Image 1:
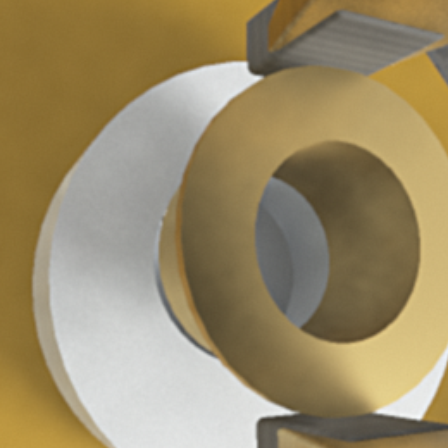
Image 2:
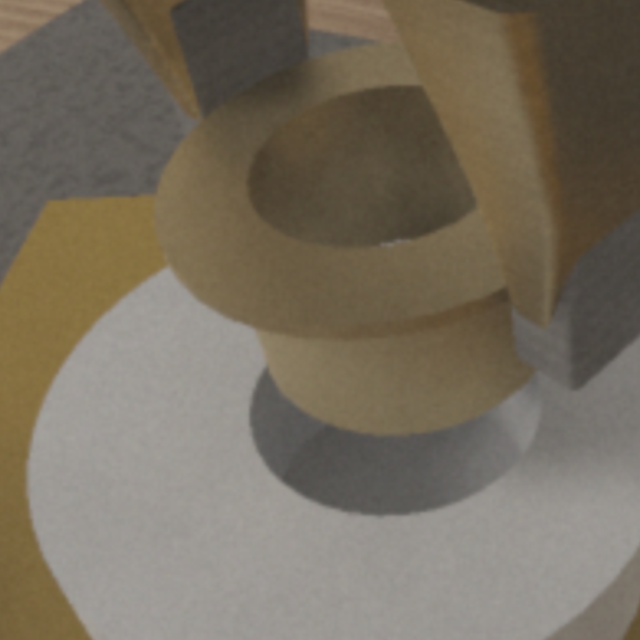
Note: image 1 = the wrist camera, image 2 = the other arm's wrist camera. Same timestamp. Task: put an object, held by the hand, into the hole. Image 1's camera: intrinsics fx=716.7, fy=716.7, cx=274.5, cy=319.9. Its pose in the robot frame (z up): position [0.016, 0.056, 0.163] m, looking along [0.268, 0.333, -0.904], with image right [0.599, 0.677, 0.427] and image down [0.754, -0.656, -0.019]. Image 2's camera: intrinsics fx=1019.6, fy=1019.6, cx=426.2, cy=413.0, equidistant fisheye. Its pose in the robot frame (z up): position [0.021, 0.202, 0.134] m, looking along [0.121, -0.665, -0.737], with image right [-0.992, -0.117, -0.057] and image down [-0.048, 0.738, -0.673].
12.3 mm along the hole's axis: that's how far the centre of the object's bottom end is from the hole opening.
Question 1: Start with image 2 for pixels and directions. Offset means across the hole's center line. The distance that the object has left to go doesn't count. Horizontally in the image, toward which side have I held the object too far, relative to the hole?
The right.
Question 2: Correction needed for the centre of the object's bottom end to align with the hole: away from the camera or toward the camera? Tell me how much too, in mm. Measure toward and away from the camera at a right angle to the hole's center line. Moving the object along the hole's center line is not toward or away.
toward, 2.4 mm
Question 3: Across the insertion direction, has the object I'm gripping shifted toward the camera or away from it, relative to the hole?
It has shifted away from the camera.
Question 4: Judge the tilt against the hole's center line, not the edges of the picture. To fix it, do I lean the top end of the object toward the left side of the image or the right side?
Right side
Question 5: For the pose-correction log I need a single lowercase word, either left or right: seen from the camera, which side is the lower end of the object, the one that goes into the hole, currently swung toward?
right
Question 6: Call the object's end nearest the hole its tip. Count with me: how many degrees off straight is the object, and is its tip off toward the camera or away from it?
2.9 degrees, away from the camera.
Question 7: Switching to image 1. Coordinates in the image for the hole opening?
(252, 264)
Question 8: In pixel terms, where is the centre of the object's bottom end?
(259, 258)
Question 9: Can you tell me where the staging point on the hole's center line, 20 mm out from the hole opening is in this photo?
(298, 253)
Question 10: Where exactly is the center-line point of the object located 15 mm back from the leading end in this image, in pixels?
(304, 249)
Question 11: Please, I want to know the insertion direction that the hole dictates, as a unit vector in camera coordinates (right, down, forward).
[-0.43, 0.02, 0.90]
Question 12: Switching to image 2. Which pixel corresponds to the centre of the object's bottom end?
(408, 316)
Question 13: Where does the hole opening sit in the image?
(394, 397)
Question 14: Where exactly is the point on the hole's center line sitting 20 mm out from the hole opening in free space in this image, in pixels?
(381, 286)
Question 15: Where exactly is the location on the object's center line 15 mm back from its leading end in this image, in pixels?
(391, 229)
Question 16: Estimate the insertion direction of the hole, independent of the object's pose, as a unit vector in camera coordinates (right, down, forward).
[0.06, 0.67, 0.74]
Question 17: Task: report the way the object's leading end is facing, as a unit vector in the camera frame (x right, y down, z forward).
[0.12, 0.63, 0.77]
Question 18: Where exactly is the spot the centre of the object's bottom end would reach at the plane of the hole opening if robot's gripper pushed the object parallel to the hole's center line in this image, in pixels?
(415, 382)
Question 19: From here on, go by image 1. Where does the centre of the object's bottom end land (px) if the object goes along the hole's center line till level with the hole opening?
(234, 264)
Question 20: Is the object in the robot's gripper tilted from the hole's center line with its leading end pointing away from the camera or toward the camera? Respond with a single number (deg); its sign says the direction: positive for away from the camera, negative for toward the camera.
-4.9
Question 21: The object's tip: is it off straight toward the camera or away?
Toward, by 4.9°.
